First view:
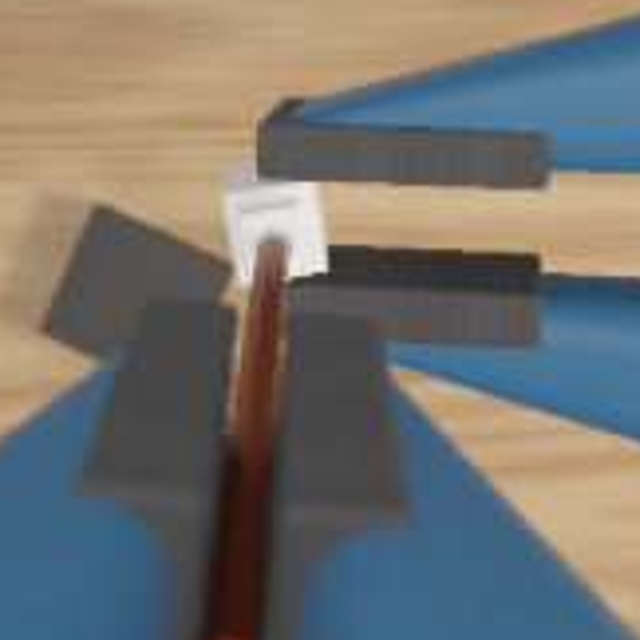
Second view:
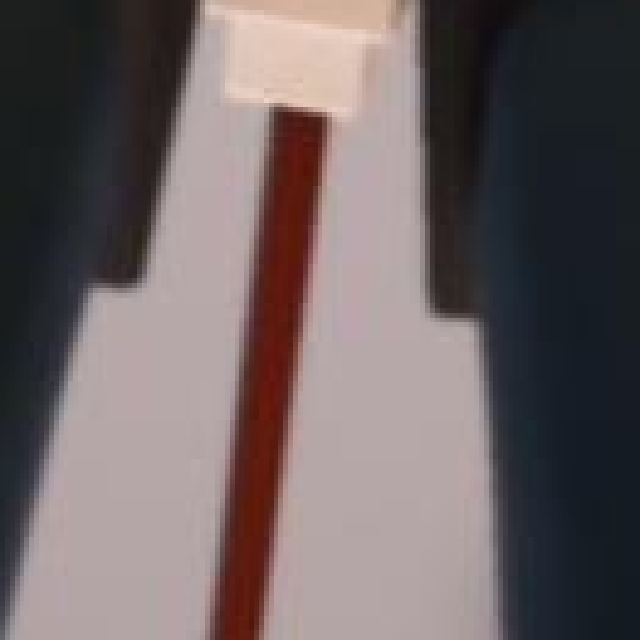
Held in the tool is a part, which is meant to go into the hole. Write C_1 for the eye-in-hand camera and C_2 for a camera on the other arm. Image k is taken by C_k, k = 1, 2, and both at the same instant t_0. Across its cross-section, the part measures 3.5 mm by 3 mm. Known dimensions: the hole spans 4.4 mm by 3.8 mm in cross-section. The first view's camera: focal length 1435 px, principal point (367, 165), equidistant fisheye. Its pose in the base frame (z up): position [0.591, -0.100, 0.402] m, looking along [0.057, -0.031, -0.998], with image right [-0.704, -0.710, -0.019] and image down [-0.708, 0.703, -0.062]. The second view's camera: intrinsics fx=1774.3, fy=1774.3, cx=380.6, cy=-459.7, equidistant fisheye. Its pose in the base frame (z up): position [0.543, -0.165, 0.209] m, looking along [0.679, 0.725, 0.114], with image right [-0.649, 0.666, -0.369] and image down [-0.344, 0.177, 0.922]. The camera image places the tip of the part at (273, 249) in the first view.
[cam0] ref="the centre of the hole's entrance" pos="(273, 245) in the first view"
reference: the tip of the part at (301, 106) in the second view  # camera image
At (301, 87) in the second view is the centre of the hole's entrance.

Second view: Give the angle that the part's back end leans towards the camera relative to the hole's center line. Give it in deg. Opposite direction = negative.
0

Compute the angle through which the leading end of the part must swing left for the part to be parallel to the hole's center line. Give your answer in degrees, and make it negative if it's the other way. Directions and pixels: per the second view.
0

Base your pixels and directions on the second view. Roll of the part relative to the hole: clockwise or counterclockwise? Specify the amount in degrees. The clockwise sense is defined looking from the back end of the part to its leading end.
Can't tell exactly from this view: somewhere between 10° clockwise and 19° counterclockwise. A closer look or another angle would help.
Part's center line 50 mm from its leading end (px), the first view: (254, 420)
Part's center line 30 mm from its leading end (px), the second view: (248, 528)
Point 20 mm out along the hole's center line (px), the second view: (266, 385)
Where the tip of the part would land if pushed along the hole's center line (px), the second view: (303, 87)
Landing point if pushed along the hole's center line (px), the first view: (273, 246)
